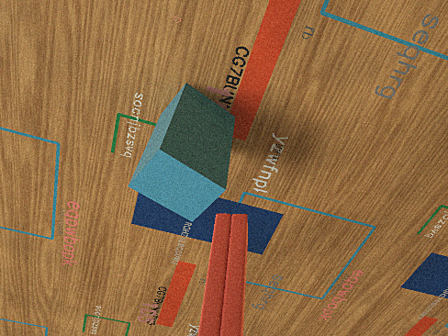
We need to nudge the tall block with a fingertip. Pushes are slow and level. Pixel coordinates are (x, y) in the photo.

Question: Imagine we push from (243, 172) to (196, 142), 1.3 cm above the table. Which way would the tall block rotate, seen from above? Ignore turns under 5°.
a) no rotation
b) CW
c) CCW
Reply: b
